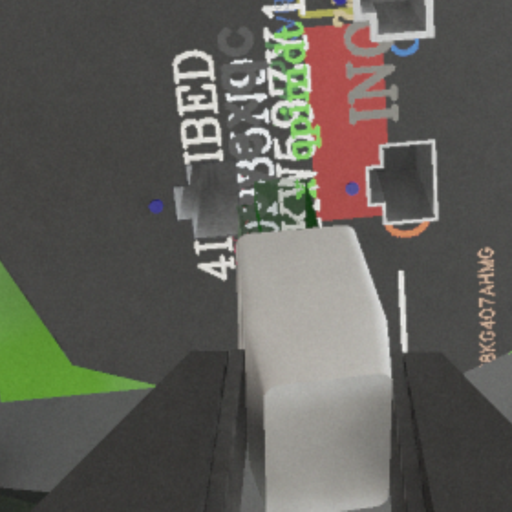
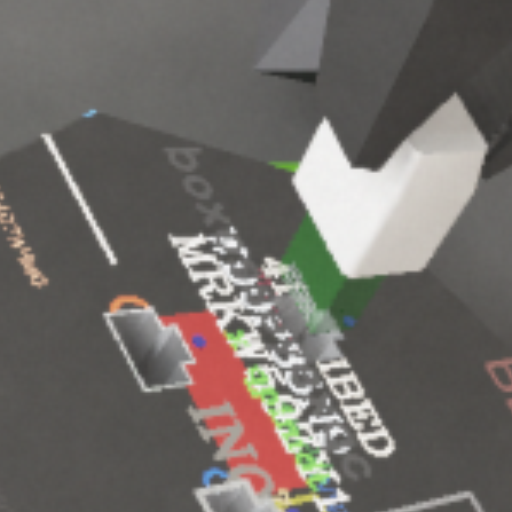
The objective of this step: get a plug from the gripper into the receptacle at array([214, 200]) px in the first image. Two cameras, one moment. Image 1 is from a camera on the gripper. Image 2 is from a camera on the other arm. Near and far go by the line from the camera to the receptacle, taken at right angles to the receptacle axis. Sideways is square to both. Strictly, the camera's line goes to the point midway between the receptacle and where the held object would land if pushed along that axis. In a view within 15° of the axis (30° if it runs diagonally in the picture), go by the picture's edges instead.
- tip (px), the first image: [279, 218]
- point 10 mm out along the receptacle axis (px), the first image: [209, 239]
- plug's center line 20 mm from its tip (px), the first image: [302, 324]
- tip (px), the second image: [313, 300]
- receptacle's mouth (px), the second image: [307, 327]
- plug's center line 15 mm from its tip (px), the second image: [357, 225]
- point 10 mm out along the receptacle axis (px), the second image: [339, 285]
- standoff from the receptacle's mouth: 14 mm
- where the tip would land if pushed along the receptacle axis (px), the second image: [270, 359]
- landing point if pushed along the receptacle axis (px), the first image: [278, 167]
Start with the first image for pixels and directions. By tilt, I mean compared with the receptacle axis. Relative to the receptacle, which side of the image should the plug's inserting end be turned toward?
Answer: Right
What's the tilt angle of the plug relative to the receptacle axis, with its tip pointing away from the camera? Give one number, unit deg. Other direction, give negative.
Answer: -0.8
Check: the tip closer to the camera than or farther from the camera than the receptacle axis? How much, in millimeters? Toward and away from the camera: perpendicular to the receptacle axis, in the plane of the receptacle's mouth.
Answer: 6 mm closer
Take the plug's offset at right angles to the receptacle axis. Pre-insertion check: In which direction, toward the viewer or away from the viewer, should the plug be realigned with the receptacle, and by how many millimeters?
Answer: Away from the viewer, 6 mm
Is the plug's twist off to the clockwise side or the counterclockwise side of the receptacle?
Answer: clockwise
